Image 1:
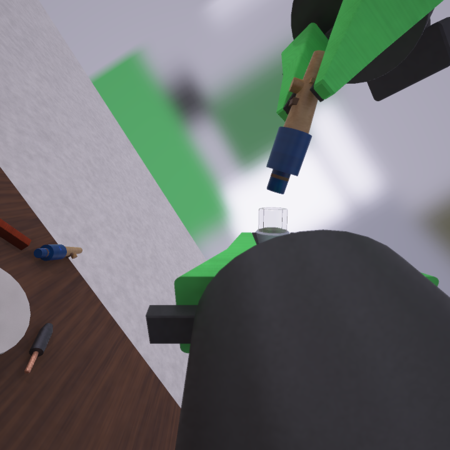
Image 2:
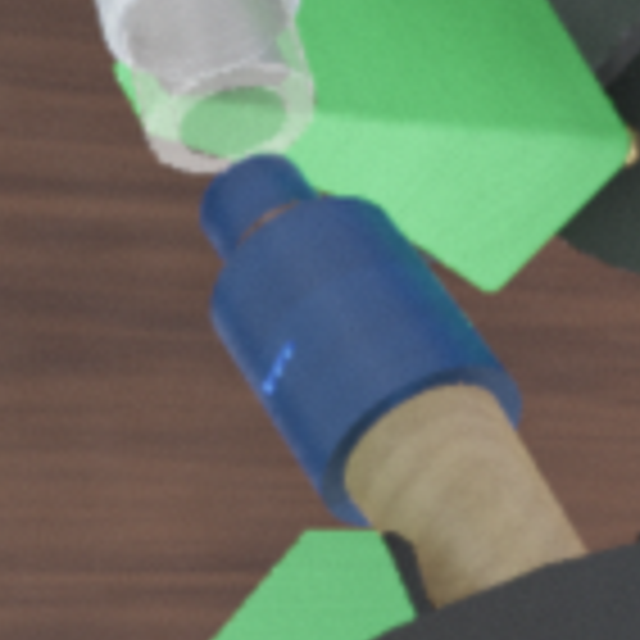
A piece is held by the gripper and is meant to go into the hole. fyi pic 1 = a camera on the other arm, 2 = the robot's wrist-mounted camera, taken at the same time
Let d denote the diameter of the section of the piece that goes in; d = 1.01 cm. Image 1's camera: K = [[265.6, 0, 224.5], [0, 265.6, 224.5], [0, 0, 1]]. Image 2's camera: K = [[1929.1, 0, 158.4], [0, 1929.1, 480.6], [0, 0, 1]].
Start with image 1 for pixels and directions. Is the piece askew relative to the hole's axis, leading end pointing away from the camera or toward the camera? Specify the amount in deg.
Away, 2°

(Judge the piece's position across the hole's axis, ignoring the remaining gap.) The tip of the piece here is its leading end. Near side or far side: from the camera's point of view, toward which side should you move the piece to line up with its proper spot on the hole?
Near side

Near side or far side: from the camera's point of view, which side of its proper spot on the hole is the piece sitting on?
Far side

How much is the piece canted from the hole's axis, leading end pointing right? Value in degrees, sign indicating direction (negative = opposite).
-17

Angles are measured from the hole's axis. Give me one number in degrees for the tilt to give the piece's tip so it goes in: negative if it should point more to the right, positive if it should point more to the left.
-17°
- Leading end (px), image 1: (275, 191)
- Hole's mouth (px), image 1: (273, 208)
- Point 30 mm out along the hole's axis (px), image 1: (274, 152)
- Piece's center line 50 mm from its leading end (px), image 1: (307, 96)
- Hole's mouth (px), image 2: (233, 123)
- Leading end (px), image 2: (249, 196)
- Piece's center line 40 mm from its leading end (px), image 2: (470, 518)
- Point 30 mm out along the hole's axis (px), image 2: (311, 404)
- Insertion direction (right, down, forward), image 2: [-0.20, -0.87, 0.44]
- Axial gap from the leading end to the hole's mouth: 9 mm
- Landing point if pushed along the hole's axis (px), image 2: (227, 114)
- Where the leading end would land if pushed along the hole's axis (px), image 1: (274, 208)

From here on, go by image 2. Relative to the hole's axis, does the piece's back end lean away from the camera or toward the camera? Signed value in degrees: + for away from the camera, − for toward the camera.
-10

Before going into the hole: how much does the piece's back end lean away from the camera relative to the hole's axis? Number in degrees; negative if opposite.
-10
